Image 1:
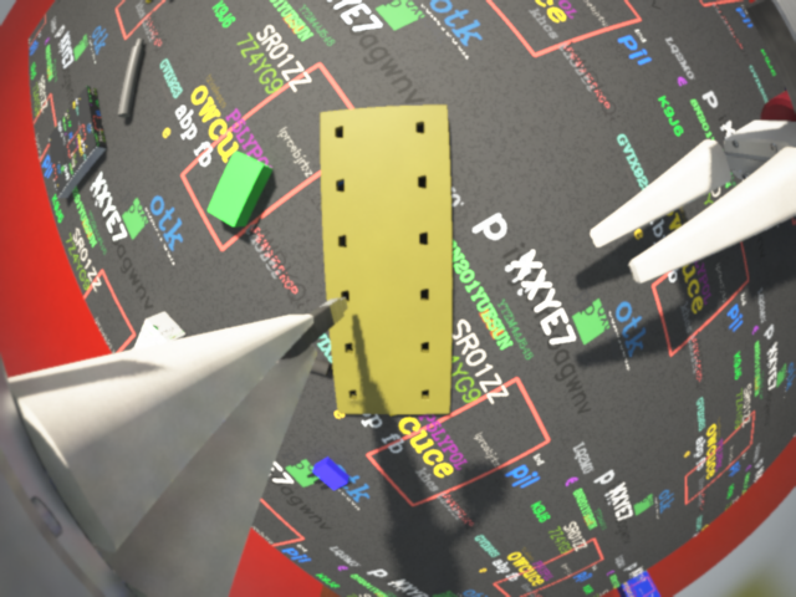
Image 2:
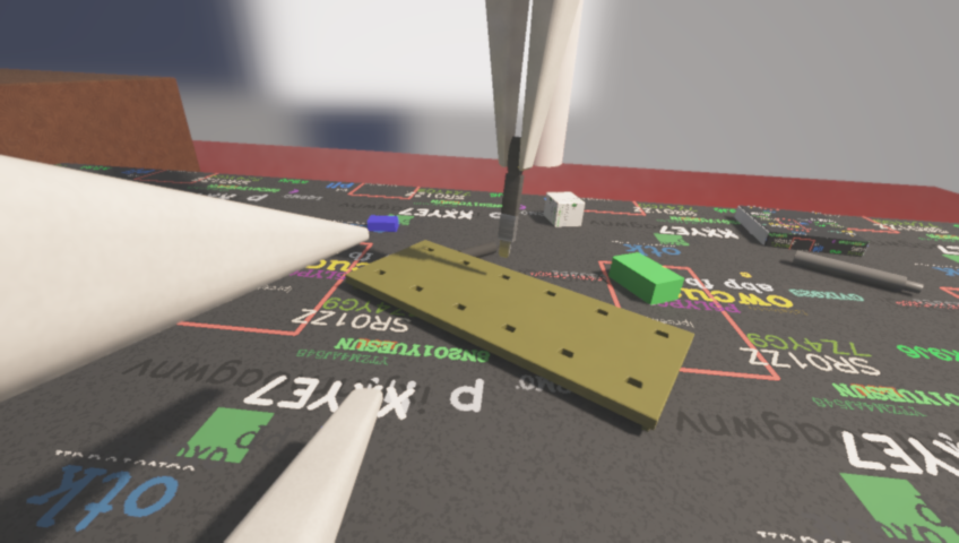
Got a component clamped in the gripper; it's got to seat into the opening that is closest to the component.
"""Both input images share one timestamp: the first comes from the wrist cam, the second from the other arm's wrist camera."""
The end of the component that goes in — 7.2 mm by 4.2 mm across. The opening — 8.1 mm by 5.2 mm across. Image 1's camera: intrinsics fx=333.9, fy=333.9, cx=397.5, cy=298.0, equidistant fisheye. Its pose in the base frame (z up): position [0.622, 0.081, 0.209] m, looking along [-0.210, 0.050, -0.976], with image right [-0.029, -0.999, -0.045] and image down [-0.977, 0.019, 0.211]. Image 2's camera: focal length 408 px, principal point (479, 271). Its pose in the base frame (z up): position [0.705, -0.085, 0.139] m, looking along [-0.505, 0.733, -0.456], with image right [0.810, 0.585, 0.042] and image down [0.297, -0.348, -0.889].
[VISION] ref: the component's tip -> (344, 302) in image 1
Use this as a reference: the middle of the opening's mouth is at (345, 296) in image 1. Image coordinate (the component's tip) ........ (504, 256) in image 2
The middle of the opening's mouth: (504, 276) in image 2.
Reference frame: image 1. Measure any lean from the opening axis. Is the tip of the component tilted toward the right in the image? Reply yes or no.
yes

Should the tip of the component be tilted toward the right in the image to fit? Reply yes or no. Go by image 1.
no

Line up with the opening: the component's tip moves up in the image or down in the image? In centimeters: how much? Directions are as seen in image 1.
Up, 0.01 cm
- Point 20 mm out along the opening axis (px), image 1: (338, 304)
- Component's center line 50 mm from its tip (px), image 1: (308, 330)
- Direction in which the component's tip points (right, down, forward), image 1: [0.16, -0.22, 0.96]
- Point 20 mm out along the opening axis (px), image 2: (506, 249)
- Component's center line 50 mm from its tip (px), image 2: (514, 178)
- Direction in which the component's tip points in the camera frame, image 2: [-0.10, 0.92, 0.37]
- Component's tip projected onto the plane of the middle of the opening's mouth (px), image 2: (502, 278)
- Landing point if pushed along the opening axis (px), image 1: (349, 297)

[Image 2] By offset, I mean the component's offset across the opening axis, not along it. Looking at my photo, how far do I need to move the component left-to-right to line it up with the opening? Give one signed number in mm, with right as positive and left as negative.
+1.4 mm

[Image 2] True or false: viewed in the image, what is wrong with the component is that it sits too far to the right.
False
